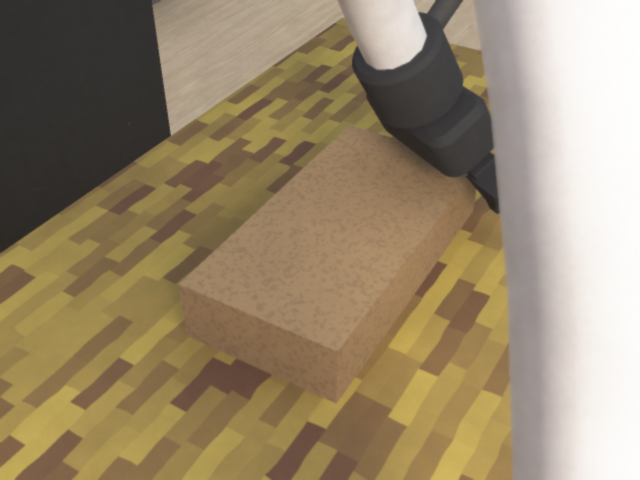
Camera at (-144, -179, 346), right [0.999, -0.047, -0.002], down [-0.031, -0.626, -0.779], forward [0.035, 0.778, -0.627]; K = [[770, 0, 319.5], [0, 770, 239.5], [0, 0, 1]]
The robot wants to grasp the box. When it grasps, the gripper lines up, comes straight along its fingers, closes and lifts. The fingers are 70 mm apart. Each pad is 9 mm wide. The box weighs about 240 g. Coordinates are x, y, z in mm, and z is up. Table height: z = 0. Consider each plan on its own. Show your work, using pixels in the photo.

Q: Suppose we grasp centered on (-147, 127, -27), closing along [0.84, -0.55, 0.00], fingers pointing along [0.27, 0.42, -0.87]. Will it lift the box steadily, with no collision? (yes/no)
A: Open fingertips: (245, 379) and (342, 425)
Their height above the table: -27 mm
Way in: a finger hits the table at (219, 372).
Answer: no

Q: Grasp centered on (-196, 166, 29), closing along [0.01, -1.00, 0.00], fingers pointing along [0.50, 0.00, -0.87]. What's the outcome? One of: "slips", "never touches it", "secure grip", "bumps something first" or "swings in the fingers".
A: Open fingertips: (211, 256) and (205, 335)
Their height above the table: 29 mm
Way in: clear.
The fingers overlap it by 18 mm from their tips.
They meet a corner or a slope.
That's too steep for friction to hold.
Answer: slips
